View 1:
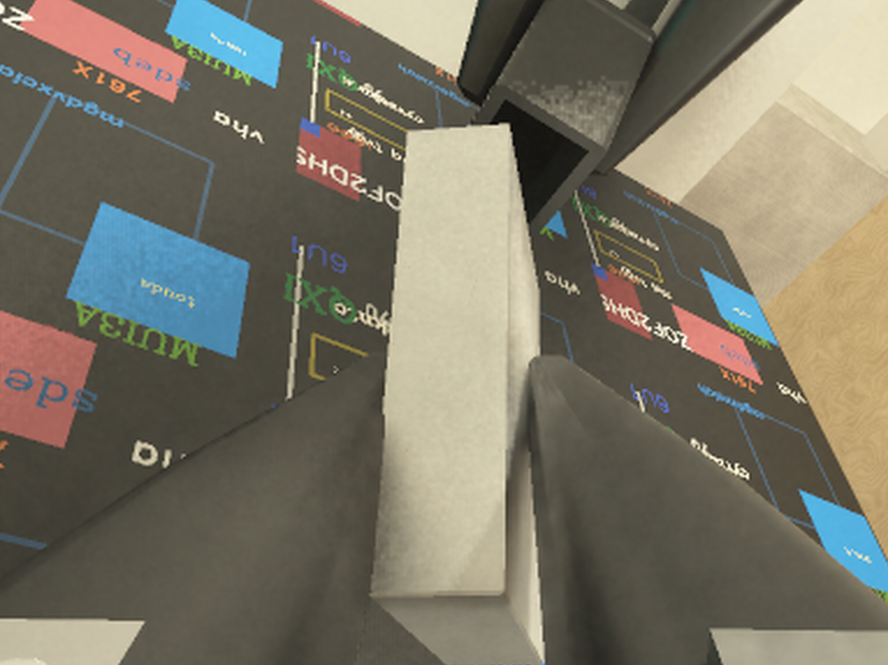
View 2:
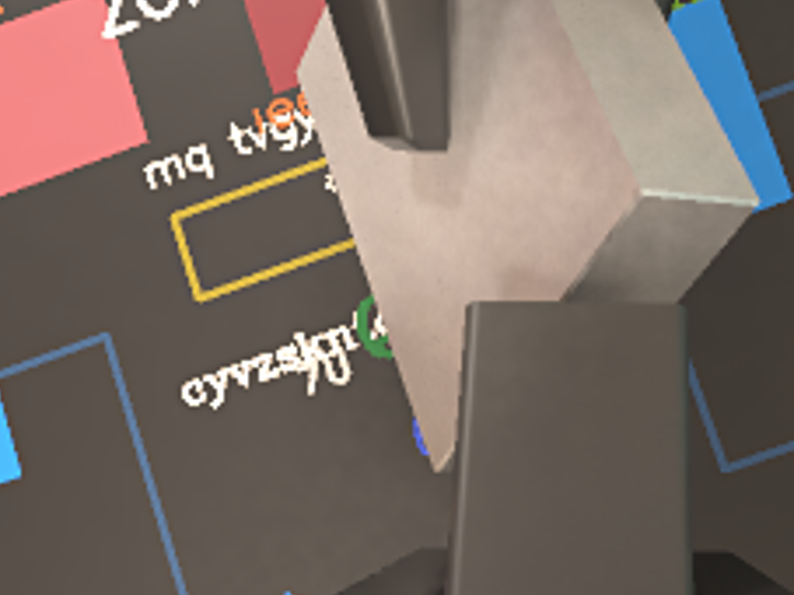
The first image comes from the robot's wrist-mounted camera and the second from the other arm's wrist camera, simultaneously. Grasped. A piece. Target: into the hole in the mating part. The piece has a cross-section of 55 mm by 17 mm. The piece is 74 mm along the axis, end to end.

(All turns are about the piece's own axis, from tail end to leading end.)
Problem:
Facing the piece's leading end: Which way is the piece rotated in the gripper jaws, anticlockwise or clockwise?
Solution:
clockwise
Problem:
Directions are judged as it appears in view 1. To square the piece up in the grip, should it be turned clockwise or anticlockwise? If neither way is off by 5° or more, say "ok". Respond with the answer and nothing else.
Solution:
clockwise
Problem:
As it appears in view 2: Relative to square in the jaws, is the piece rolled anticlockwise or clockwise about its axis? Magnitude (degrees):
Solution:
8° clockwise
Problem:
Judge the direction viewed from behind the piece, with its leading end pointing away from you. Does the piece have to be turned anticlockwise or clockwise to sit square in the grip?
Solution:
clockwise
